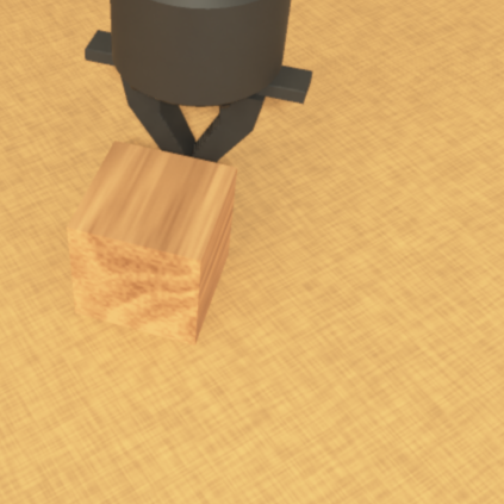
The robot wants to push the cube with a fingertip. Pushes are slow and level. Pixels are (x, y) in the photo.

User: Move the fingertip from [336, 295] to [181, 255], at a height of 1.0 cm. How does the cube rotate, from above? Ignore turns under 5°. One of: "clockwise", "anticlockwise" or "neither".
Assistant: anticlockwise
